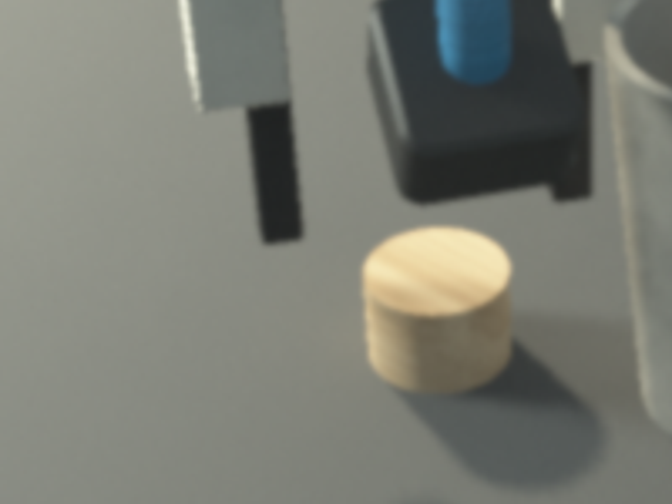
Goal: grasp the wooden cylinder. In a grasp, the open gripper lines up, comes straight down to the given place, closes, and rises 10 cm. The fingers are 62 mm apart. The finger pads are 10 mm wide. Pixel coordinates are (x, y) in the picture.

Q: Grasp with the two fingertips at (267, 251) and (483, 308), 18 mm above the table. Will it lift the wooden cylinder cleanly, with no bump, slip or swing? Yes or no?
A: No
